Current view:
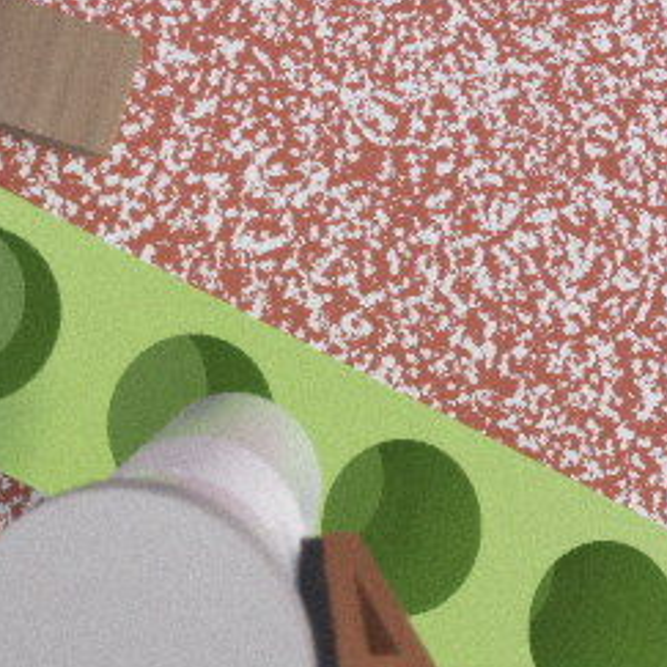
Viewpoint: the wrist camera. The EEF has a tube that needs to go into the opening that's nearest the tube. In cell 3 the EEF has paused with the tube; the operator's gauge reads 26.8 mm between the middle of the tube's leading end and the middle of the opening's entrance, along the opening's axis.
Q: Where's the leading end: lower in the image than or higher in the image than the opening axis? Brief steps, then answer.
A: Leading end at (235, 480), opening at (192, 422)
Gap along the axis ≈ 26.8 mm
Pushed straight in, it lands at (191, 450)
Its miss has a component of 28.0 px down in the image
Scale that way ≈ 6.63 px/mm
Offset = 28.0 / 6.63 = 4.2 mm
=> lower

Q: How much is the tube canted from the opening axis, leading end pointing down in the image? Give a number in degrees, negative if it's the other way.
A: 1

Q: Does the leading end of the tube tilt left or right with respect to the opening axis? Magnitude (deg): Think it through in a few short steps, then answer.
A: Leading end at (235, 480)
50 mm back along its center line: (196, 551)
If it were straight, that would be at (354, 561)
The difference has a component of 150.8 px left
At about 8.94 px/mm, that's 150.8 / 8.94 = 16.9 mm
Its back end leans asin(16.9 / 50) = 20° that way, so its leading end points right
=> 20° right

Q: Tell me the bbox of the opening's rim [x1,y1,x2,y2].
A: [107, 333, 275, 512]
